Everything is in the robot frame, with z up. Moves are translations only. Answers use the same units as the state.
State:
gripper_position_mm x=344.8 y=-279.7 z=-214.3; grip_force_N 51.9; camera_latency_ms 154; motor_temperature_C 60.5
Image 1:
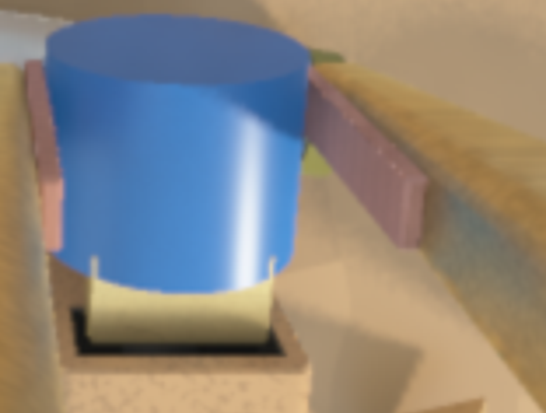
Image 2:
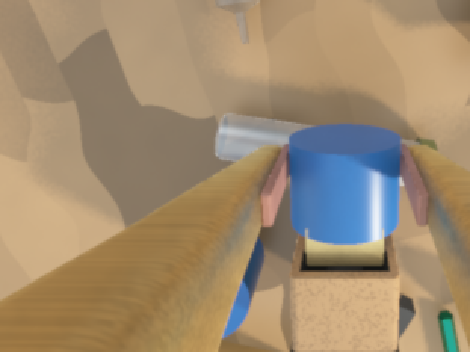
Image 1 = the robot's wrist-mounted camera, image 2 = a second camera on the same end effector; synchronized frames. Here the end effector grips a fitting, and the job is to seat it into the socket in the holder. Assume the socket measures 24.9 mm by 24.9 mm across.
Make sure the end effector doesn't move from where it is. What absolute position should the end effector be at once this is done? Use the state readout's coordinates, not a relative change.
x=344.8 y=-279.7 z=-214.3
